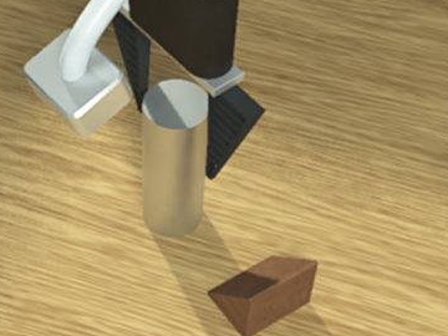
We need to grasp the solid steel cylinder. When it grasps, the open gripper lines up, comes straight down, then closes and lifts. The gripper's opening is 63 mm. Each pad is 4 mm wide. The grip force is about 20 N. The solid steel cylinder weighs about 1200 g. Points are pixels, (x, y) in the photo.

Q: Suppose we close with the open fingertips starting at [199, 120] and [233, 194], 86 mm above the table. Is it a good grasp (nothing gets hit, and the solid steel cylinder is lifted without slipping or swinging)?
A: No.
